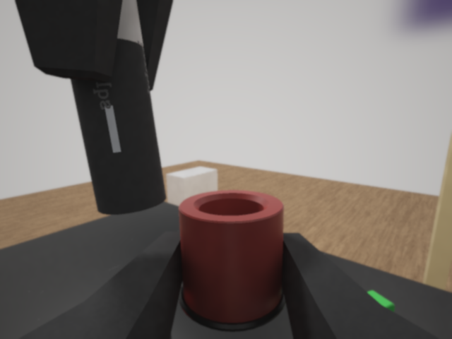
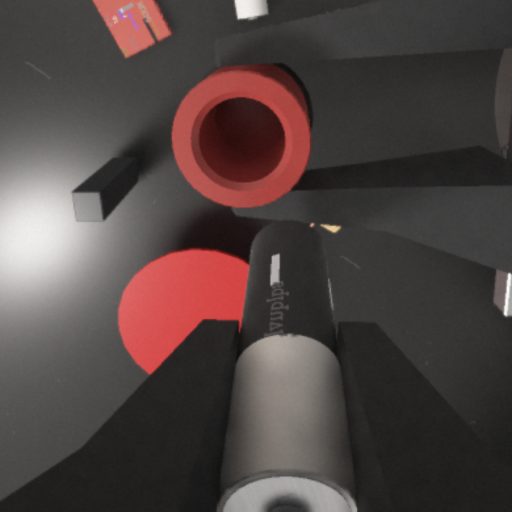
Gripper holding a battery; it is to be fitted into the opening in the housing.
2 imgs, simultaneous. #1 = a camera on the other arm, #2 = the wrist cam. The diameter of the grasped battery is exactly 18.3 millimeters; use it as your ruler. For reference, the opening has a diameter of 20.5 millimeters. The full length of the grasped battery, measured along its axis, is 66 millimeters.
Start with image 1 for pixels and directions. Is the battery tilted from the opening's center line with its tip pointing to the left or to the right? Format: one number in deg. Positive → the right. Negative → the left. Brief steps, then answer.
Tip at [133, 204]
30 mm back along its center line: [113, 93]
If it were straight, that would be at [123, 92]
The difference has a component of 10.4 px to the left
At about 4.07 px/mm, that's 10.4 / 4.07 = 2.6 mm
Its back end leans asin(2.6 / 30) = 5° that way, so its tip points to the right
So: 5
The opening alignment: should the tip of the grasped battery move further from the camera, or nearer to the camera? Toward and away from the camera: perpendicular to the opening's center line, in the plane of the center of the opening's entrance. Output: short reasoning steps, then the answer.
Image 1: tip at [133, 204], opening at [231, 202]
Image 2: tip at [288, 252], opening at [241, 143]
Let g be the gap along the axis, d the offset away from image 1's camera, and s the offset to the right in image 1
s ≈ -28.6 mm
In image 1 it looks -0.1 mm out along the axis: 0.95 g + 0.29 d + 0.05 s = -0.1
In image 2 it looks 20.6 mm across the axis (right is positive): -0.79 d - 0.61 s = 20.6
Solving: g = 2.6 mm, d = -4.0 mm
So: Further
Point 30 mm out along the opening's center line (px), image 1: [229, 104]
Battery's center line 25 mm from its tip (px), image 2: [288, 317]
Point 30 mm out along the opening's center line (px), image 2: [224, 184]
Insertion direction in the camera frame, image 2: [0.03, -0.36, 0.93]
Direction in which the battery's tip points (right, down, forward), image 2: [0.02, -0.44, 0.90]
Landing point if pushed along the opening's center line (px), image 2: [288, 247]
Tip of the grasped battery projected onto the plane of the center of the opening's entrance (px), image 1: [134, 213]
